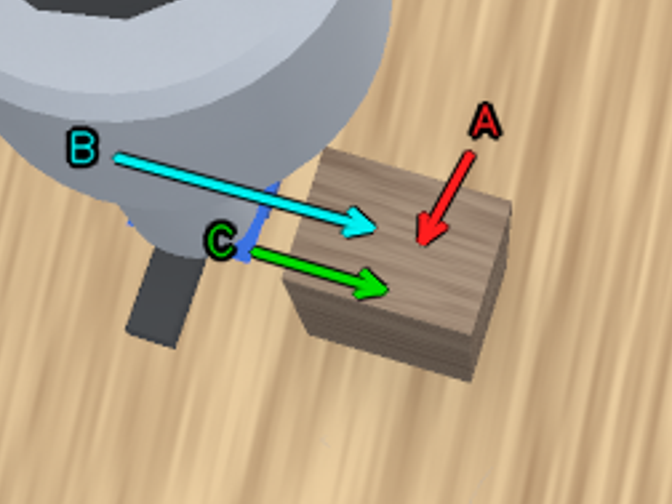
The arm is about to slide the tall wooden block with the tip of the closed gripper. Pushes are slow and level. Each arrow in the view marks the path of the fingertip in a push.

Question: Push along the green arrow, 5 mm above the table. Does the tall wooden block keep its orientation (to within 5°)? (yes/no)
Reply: yes
